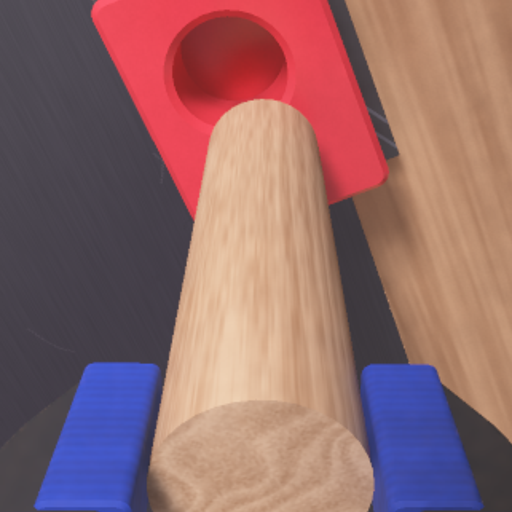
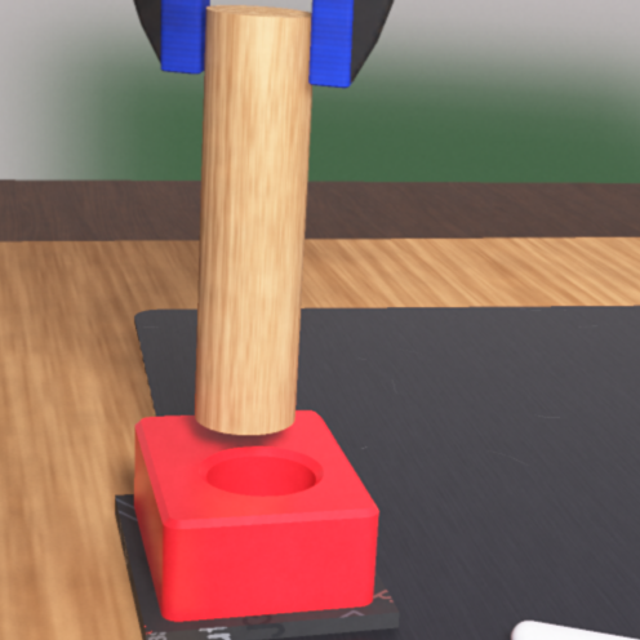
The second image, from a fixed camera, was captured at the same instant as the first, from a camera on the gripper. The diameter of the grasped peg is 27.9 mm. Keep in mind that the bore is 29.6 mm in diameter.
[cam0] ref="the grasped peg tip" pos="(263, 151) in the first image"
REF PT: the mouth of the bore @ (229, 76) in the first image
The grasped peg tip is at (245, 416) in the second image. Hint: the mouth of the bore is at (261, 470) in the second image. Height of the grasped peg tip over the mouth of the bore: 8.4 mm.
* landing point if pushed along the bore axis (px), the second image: (244, 443)
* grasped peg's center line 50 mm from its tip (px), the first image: (262, 248)
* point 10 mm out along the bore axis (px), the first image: (228, 88)
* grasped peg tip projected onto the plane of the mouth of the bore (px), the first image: (263, 139)
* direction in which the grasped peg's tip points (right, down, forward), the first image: [-0.02, -0.43, 0.90]
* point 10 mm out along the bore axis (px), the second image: (262, 435)
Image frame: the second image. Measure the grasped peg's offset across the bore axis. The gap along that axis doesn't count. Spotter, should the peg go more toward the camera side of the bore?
Yes
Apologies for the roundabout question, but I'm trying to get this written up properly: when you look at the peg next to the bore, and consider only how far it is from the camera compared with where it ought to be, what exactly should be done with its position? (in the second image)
Move it closer to the camera
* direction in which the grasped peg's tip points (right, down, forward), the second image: [-0.08, 0.95, 0.31]
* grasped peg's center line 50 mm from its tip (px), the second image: (252, 242)
